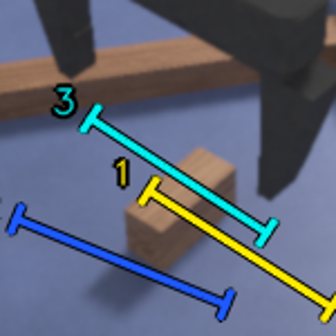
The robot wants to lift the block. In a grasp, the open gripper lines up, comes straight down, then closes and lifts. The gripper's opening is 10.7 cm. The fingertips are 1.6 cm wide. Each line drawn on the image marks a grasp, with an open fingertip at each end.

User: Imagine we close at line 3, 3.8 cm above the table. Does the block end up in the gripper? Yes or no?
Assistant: No
